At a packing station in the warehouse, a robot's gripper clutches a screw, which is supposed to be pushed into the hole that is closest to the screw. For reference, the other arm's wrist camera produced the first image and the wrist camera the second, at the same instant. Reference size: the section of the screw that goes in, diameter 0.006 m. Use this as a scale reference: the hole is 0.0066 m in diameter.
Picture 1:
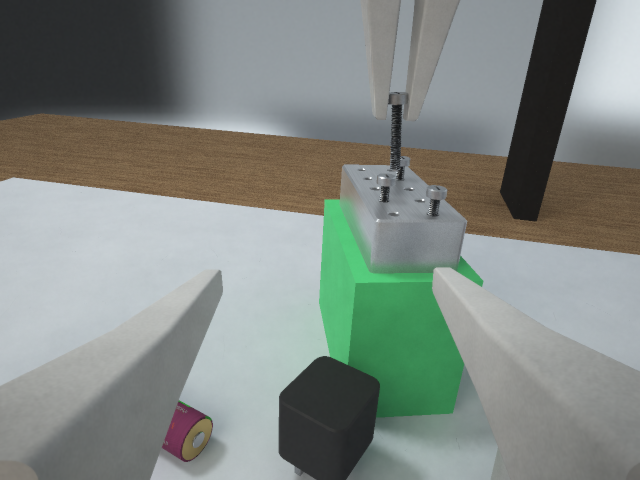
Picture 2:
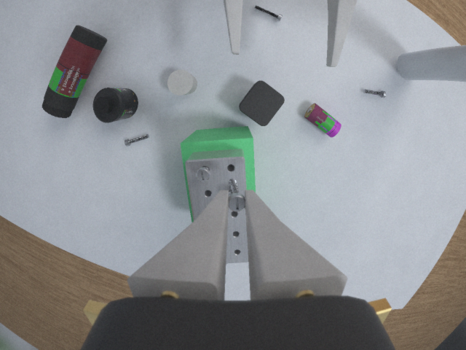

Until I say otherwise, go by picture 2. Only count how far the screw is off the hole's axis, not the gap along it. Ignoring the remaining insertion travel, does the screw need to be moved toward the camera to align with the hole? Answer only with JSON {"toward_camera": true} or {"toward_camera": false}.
{"toward_camera": true}

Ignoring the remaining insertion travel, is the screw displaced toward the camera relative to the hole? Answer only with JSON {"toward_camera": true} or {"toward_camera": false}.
{"toward_camera": false}

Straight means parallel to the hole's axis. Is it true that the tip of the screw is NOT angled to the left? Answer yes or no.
no

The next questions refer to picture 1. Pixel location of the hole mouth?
(393,213)

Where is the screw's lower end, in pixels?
(395,169)

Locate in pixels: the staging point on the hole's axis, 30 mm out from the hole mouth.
(400,162)

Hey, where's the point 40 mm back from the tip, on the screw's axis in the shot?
(397,93)

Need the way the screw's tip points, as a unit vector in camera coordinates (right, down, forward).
[0.04, 0.91, 0.41]

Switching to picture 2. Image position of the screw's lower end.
(232,181)

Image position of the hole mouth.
(230,168)

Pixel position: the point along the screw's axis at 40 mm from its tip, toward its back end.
(237,203)

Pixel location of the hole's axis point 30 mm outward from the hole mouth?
(230,179)

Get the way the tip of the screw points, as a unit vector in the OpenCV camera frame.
[-0.08, -0.32, 0.94]

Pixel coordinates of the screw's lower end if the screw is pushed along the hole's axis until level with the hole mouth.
(232,172)

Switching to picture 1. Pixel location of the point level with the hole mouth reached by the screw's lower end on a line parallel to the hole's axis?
(390,211)

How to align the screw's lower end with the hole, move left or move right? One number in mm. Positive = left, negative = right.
-2.3

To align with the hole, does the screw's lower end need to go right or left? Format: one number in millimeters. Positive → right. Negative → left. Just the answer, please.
2.3
